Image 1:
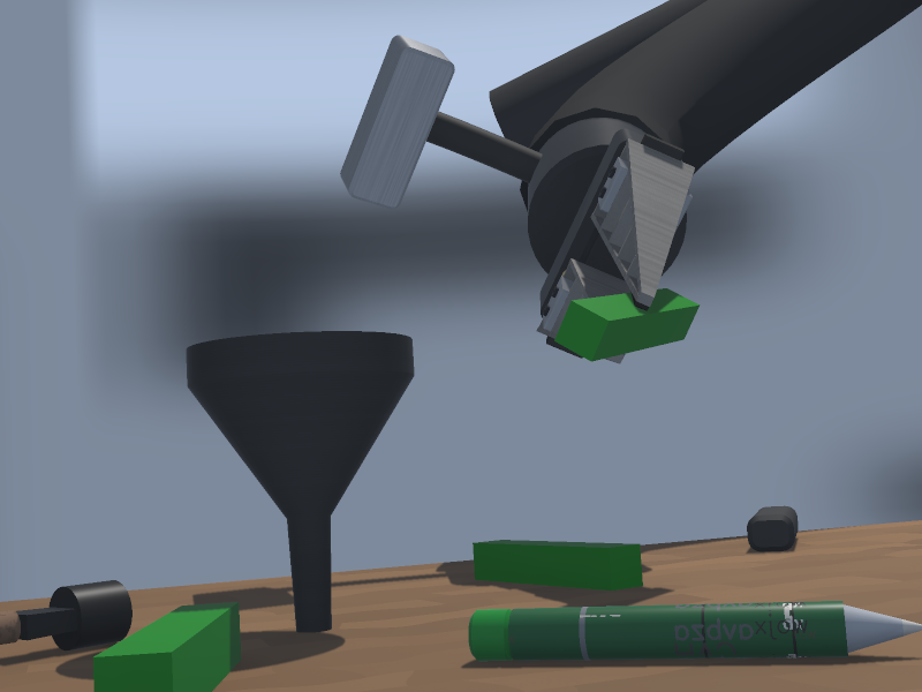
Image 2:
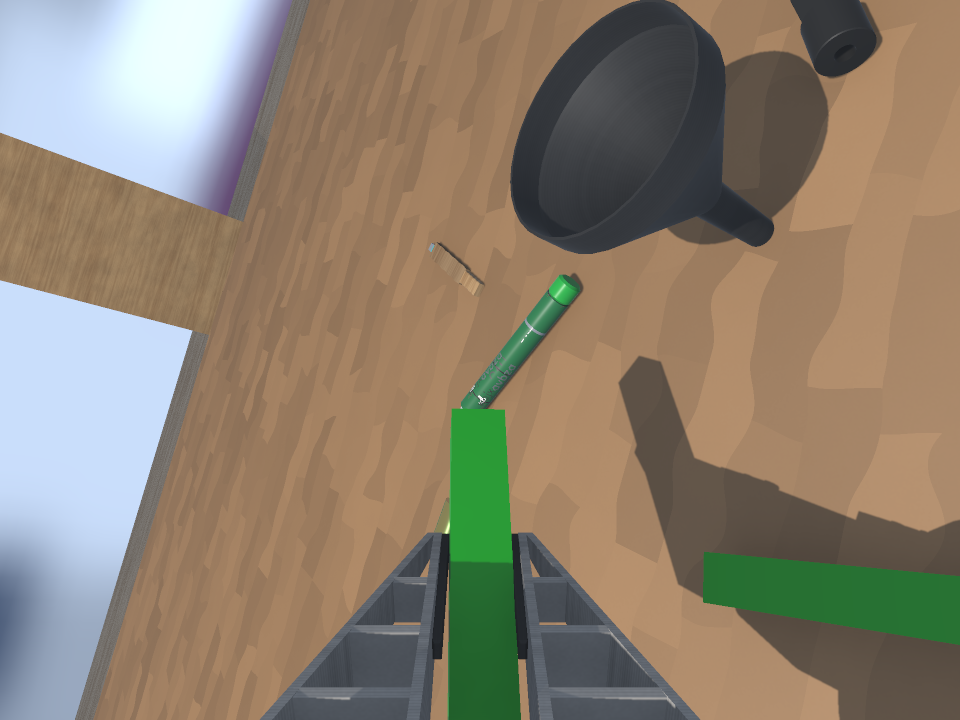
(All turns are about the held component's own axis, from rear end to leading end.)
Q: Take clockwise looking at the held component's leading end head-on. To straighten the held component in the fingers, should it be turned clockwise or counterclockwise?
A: clockwise
